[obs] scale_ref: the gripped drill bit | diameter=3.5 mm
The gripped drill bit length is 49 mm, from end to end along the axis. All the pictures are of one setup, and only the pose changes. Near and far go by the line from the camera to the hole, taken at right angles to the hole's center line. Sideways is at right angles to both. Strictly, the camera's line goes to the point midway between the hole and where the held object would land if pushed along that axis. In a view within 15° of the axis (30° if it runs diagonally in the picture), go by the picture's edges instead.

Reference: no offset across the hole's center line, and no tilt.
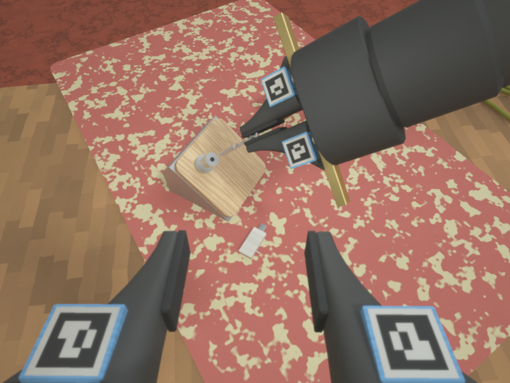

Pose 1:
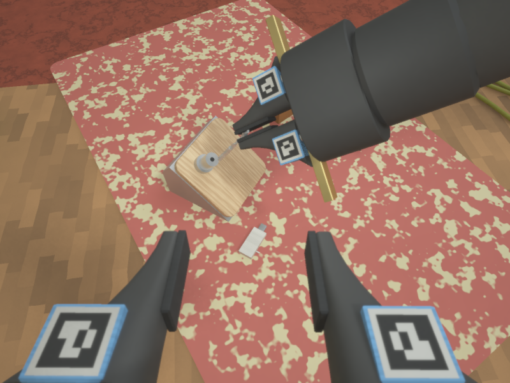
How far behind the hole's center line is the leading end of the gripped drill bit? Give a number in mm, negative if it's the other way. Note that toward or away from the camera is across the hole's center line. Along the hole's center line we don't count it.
+1.4

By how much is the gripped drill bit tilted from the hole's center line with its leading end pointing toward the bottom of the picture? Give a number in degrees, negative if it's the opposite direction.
+9

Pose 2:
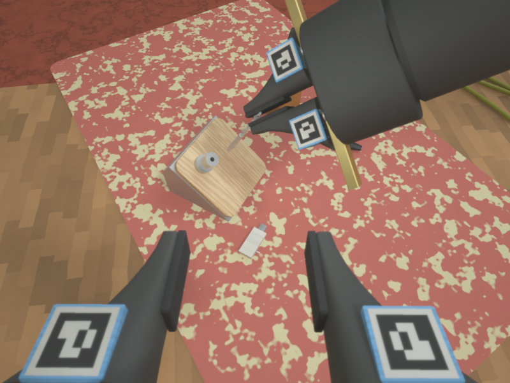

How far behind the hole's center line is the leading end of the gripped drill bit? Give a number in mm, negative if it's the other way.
-1.2

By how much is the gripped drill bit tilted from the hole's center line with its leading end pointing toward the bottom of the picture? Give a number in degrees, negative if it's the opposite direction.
+12

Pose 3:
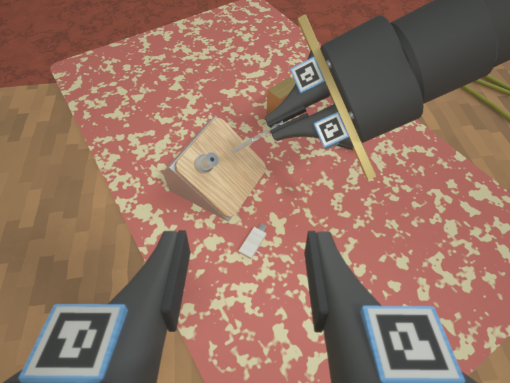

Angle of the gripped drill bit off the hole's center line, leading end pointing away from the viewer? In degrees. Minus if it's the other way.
-19

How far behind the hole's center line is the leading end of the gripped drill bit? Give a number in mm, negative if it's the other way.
+8.4

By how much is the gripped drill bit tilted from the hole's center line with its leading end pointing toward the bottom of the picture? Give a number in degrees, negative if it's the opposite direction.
+2

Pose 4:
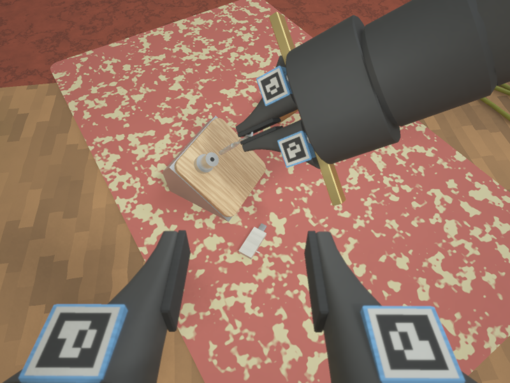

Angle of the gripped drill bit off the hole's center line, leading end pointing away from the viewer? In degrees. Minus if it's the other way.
+3

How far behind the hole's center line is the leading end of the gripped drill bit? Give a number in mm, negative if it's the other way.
+1.2

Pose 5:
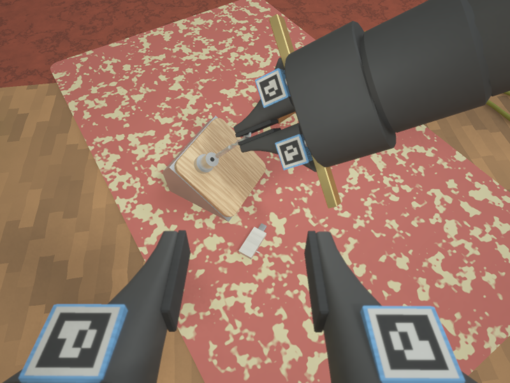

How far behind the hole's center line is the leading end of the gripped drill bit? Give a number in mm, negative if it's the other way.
-1.6

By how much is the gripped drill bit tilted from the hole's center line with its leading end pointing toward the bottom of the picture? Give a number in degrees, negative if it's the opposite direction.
+2

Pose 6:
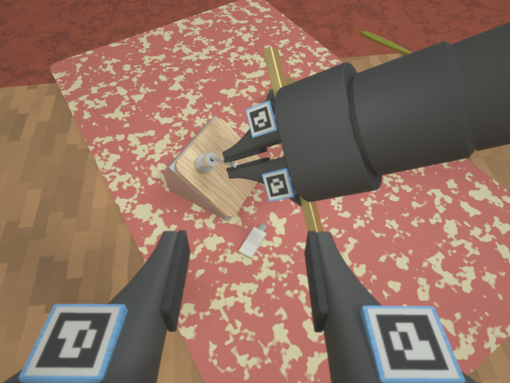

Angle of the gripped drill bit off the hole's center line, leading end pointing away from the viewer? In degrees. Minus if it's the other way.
+18

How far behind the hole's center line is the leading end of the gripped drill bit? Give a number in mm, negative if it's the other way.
-3.1

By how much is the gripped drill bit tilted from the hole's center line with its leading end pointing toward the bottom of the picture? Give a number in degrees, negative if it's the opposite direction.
-13

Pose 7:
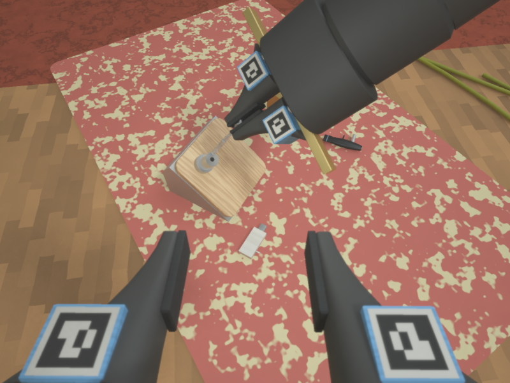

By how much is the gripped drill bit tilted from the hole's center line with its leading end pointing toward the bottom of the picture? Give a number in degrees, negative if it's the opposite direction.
+10
